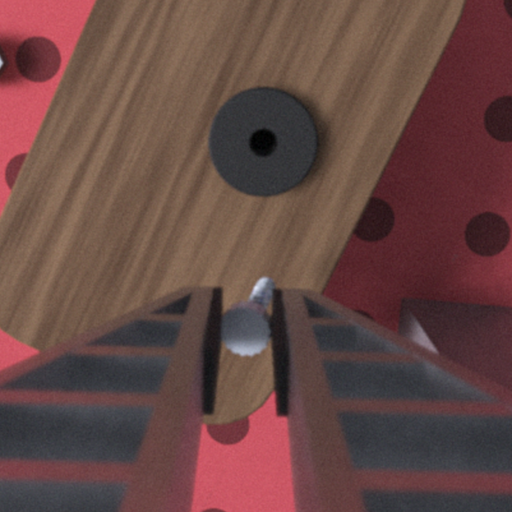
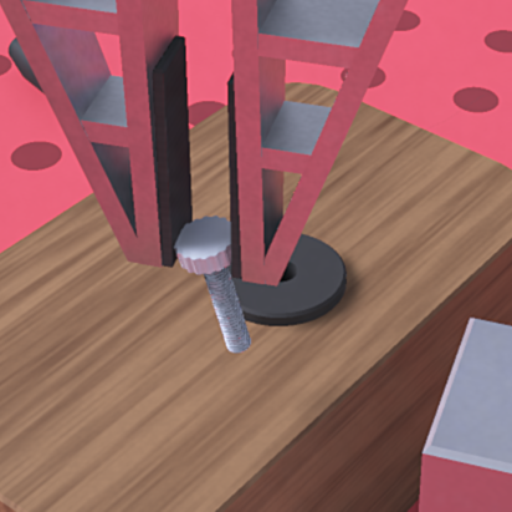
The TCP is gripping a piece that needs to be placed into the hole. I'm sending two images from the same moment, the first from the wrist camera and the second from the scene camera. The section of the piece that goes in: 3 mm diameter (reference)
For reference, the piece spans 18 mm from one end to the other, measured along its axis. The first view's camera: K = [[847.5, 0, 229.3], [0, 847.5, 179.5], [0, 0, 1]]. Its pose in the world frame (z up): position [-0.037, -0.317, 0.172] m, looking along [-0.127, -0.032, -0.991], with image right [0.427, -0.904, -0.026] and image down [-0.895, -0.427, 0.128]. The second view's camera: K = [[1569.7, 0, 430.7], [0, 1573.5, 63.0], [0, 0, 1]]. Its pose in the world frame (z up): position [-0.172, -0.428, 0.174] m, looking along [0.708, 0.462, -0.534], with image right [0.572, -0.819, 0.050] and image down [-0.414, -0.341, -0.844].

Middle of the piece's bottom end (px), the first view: (266, 286)
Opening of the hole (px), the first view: (263, 142)
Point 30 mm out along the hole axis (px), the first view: (266, 163)
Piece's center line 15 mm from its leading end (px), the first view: (248, 323)
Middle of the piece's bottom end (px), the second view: (239, 344)
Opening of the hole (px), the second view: (280, 270)
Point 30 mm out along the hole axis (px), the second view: (280, 83)
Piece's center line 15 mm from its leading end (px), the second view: (210, 254)
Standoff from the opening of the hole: 6.5 mm
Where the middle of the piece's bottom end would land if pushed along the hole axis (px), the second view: (240, 384)
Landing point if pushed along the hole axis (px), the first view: (265, 275)
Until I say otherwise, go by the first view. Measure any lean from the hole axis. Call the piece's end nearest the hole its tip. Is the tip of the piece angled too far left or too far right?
Too far right
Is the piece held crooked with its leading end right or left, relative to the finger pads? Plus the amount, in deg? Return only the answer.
Right, 11 degrees
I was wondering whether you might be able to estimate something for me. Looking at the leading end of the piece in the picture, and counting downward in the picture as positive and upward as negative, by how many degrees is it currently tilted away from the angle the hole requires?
-6°
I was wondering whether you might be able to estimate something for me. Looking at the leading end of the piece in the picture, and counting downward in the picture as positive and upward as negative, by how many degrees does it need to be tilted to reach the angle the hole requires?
+6°
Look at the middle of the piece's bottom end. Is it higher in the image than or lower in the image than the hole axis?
Lower
